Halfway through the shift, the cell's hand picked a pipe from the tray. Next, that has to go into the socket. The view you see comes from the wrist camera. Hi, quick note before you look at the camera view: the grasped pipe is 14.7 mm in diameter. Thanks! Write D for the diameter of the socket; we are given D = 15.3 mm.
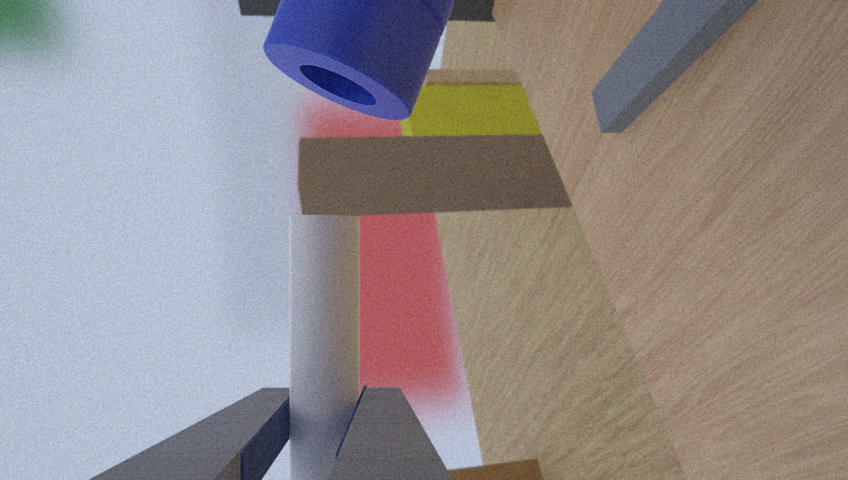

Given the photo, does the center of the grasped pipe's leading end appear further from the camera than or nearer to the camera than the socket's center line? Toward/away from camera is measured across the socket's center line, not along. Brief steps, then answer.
Tip at (324, 216), socket at (338, 86)
Gap along the axis ≈ 23.9 mm
Pushed straight in, it lands at (365, 113)
Its miss has a component of 14.1 px further from the camera
Scale that way ≈ 1.17 px/mm
Offset = 14.1 / 1.17 = 12.1 mm
Answer: Further

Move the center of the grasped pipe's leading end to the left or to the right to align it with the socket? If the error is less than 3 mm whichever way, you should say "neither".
Left

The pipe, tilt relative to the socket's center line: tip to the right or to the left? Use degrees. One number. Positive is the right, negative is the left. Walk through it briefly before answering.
Tip at (324, 216)
50 mm back along its center line: (324, 448)
If it were straight, that would be at (239, 435)
The difference has a component of 83.5 px to the right
At about 4.7 px/mm, that's 83.5 / 4.7 = 17.8 mm
Its back end leans asin(17.8 / 50) = 21° that way, so its tip points to the left
Answer: -21

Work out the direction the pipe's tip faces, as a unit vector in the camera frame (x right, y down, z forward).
[0.00, -1.00, 0.00]

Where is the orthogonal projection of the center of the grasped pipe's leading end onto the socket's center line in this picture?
(292, 204)
